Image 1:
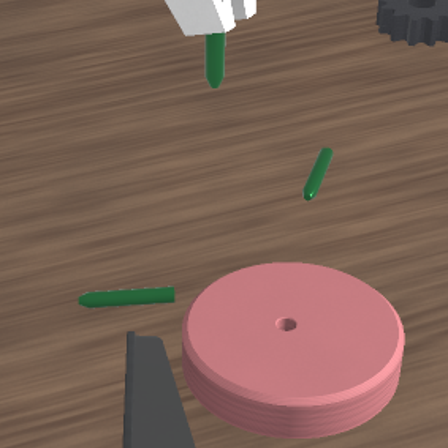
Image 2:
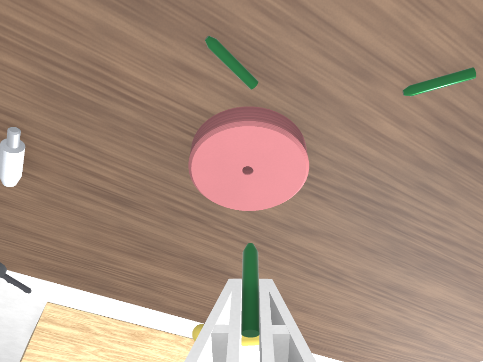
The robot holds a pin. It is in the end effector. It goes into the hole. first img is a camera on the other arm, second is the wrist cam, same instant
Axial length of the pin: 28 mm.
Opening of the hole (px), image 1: (286,323)
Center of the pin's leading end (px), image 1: (214,86)
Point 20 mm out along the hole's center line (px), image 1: (289,265)
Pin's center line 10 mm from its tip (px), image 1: (215,49)
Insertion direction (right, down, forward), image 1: [0.03, 0.75, 0.66]
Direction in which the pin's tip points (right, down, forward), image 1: [0.03, 0.75, 0.66]
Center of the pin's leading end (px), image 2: (250,245)
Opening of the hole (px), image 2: (247,170)
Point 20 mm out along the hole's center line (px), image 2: (247,200)
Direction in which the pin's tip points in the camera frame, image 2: [0.01, -0.69, 0.72]
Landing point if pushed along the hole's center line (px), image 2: (250,128)
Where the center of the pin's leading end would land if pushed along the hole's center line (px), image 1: (212,286)
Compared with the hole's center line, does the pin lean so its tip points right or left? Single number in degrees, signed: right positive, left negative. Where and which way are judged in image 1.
0.0
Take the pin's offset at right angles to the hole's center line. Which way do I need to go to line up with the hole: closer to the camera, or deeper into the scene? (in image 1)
Closer to the camera.
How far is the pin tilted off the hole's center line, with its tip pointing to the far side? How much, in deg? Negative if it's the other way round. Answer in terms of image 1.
0.0
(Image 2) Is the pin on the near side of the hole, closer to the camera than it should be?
Yes
